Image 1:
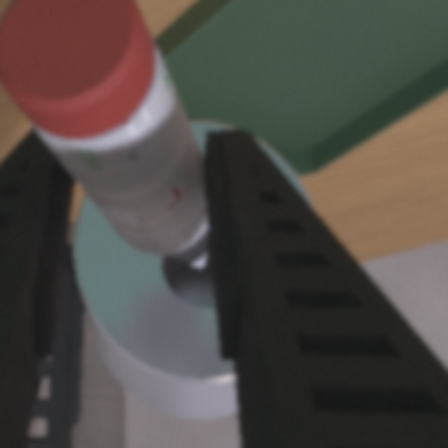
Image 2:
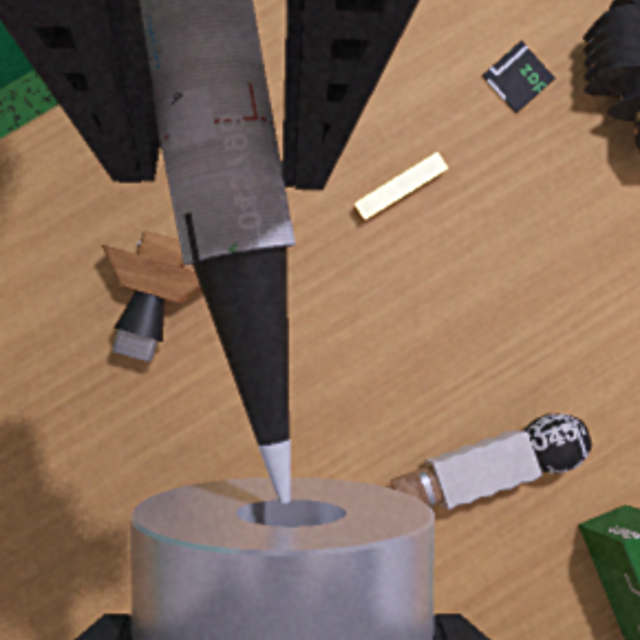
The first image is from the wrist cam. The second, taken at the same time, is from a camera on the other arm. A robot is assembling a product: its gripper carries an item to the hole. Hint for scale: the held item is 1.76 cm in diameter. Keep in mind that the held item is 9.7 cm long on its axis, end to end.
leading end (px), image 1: (200, 262)
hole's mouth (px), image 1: (205, 258)
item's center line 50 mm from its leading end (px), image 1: (149, 176)
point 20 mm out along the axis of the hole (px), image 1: (207, 223)
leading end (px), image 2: (284, 501)
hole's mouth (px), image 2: (291, 512)
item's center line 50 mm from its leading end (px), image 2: (227, 189)
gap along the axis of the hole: 2.1 mm
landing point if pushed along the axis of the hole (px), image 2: (284, 514)
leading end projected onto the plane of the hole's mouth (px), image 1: (200, 265)
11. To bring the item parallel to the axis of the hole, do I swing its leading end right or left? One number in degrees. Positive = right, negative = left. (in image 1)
-10
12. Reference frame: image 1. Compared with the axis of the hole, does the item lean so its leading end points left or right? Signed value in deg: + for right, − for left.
10
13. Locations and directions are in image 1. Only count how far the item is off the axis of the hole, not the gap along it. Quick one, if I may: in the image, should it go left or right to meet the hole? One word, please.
right
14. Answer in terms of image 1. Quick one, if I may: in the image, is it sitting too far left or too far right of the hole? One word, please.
left
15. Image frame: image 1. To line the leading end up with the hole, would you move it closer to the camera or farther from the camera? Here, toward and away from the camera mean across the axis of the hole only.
farther
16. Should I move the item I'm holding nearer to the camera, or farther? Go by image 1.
I should move it farther.
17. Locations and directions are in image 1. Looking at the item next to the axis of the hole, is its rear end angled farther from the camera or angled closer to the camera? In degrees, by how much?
closer, 4°
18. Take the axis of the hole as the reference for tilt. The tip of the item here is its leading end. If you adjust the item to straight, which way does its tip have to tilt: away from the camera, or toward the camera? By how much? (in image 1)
Toward the camera, 4 degrees
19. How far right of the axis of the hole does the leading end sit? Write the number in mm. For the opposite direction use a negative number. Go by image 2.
-1.1
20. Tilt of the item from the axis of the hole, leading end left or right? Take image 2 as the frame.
right
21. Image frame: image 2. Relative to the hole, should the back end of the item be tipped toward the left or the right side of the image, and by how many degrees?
Toward the right side, 10 degrees
